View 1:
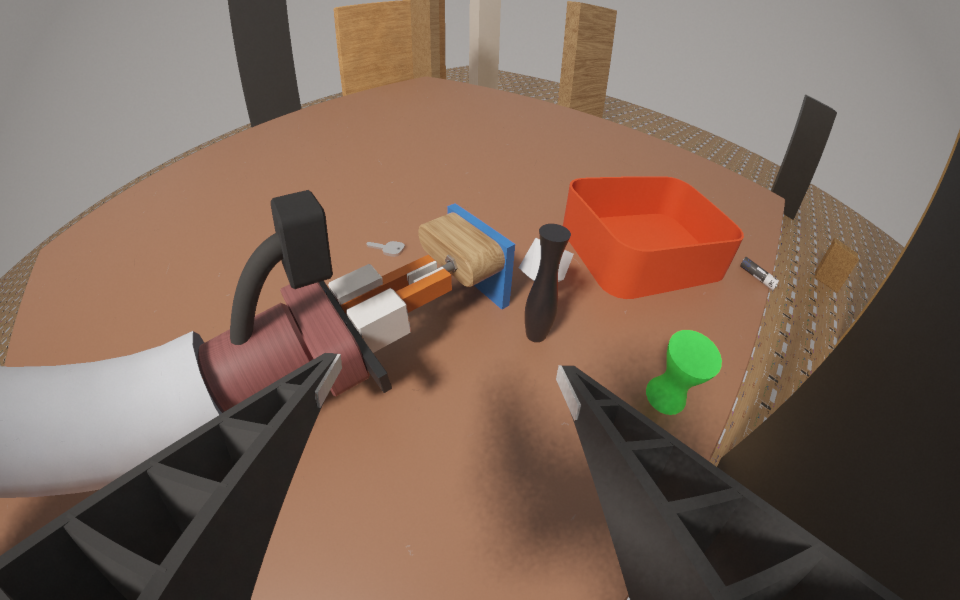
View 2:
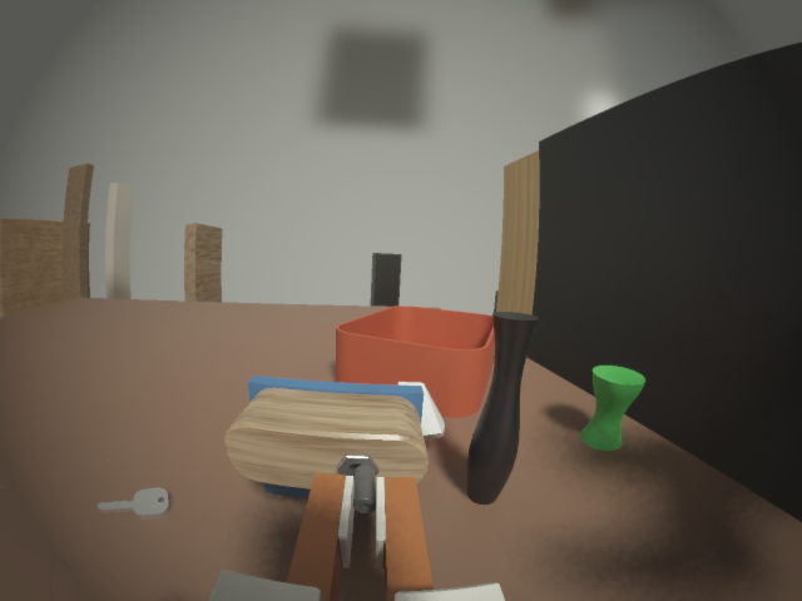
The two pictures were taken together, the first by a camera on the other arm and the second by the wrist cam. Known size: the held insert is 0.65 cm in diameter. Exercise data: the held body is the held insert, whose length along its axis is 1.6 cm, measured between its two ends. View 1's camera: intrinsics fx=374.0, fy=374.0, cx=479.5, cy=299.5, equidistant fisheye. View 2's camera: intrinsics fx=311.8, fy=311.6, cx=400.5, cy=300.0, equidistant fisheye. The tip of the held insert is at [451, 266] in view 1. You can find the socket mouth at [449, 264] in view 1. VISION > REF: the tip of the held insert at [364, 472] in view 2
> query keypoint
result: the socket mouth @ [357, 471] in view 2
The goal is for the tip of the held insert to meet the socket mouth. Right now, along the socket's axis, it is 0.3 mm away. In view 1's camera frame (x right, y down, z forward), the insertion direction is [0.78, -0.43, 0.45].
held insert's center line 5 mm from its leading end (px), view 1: [445, 268]
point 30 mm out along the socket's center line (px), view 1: [415, 281]
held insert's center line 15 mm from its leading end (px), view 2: [365, 503]
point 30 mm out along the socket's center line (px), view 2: [351, 541]
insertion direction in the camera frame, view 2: [-0.06, -0.14, 0.99]
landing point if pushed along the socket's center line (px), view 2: [364, 471]
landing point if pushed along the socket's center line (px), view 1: [451, 265]
